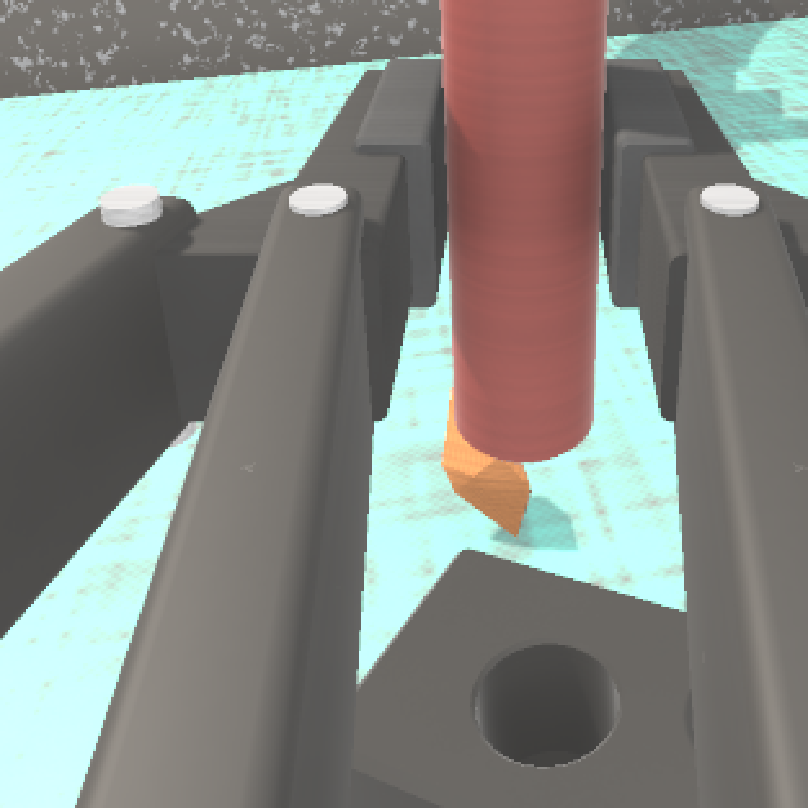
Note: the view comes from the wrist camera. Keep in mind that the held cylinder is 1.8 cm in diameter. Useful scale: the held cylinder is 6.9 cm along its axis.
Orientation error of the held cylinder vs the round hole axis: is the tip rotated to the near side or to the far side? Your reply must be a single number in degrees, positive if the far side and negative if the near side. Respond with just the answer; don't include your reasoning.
6

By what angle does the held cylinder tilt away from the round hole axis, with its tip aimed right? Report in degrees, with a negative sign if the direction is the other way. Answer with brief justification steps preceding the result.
Tip at [524, 425]
50 mm back along its center line: [524, 61]
If it were straight, that would be at [494, 50]
The difference has a component of 27.8 px right
At about 8.82 px/mm, that's 27.8 / 8.82 = 3.2 mm
Its top leans asin(3.2 / 50) = 4° that way, so its tip points left
Answer: -4

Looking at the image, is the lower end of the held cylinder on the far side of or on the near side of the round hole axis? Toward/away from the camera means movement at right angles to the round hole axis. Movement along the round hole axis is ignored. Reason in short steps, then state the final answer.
Tip at [524, 425], round hole at [546, 697]
Gap along the axis ≈ 40.1 mm
Pushed straight in, it lands at [543, 671]
Its miss has a component of 26.2 px to the far side
Scale that way ≈ 5.98 px/mm
Offset = 26.2 / 5.98 = 4.4 mm
Answer: far side
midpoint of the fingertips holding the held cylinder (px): [524, 131]
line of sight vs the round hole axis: 43°
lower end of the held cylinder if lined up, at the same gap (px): [526, 445]
